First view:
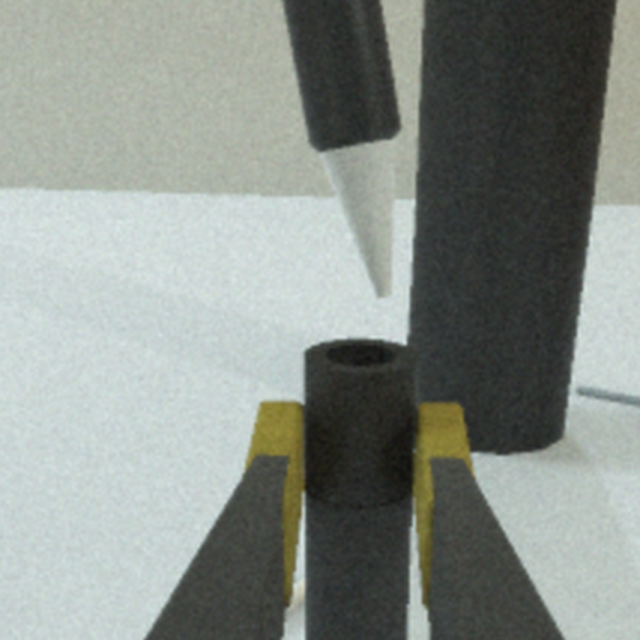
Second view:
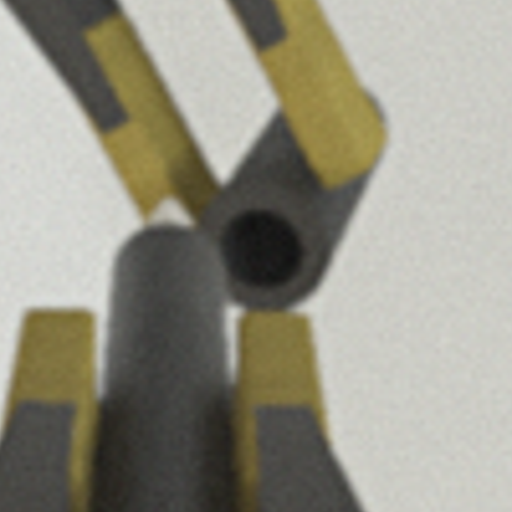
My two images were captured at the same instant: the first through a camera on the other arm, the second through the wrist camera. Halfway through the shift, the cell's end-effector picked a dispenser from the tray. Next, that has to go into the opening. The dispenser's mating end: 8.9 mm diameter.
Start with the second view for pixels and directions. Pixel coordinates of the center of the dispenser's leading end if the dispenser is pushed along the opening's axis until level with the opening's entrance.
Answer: (193, 175)

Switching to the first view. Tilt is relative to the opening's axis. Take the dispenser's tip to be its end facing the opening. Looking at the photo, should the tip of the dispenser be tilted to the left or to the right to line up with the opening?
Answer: To the left.

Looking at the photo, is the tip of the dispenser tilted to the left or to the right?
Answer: To the right.

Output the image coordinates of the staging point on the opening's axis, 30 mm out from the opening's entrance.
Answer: (364, 117)

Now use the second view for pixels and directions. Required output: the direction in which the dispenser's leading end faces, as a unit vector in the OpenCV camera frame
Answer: [0.00, -0.42, 0.91]

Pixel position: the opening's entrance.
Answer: (261, 250)

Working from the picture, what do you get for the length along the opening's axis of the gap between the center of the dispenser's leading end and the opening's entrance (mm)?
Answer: 11

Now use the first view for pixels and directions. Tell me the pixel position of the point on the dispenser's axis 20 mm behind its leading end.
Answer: (353, 123)

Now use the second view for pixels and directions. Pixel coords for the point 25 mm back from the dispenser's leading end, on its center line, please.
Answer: (167, 302)

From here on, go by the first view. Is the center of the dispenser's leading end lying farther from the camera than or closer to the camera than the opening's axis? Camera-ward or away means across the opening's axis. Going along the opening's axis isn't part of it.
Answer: closer

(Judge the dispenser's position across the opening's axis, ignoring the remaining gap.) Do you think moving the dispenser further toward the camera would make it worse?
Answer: Yes

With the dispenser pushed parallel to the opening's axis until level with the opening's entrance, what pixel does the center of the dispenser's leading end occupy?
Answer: (382, 381)

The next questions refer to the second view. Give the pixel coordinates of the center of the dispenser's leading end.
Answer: (169, 207)

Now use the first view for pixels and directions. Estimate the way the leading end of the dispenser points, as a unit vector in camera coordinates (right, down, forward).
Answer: [0.18, 0.95, 0.26]

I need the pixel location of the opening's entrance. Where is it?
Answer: (360, 354)

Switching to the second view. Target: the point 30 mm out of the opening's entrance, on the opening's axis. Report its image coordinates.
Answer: (198, 359)

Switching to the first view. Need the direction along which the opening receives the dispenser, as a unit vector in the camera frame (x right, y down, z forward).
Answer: [-0.02, 0.92, 0.39]

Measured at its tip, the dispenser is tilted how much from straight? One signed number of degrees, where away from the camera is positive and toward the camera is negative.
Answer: -8°

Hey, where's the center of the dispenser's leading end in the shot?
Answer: (384, 296)
